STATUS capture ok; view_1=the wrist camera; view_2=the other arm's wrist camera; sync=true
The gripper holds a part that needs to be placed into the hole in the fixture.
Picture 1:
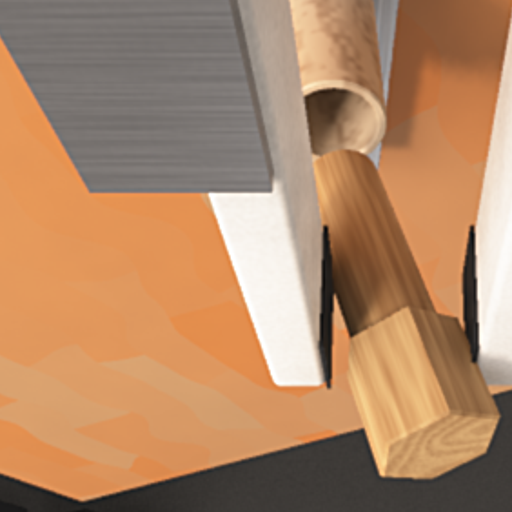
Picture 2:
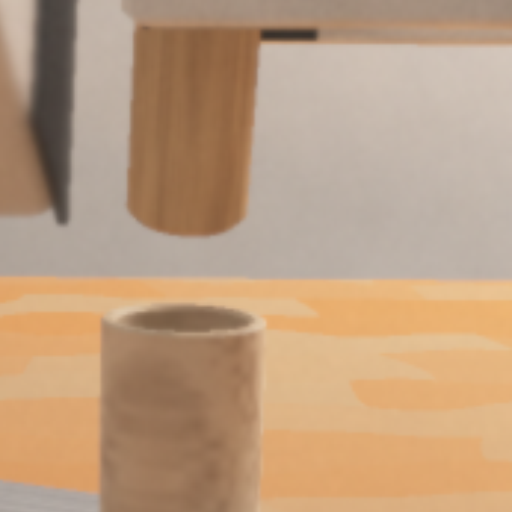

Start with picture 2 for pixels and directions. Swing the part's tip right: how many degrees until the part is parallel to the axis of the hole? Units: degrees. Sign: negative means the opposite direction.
2
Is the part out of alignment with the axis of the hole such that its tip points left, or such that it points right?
left
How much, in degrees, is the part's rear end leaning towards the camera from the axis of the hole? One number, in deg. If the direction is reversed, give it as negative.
13
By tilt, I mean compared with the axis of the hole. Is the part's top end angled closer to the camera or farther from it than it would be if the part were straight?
It's angled closer to the camera.
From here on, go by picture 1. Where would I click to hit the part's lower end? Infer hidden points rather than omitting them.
[337, 179]
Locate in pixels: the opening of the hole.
[333, 127]
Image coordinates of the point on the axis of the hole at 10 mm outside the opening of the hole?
[336, 165]
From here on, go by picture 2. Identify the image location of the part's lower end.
[186, 218]
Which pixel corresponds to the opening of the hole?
[183, 317]
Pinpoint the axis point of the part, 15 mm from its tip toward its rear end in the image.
[192, 108]
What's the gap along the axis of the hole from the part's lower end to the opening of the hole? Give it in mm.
13.4 mm
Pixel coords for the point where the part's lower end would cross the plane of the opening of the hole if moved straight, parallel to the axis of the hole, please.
[184, 317]
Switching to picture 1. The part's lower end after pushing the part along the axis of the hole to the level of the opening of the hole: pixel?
[333, 126]
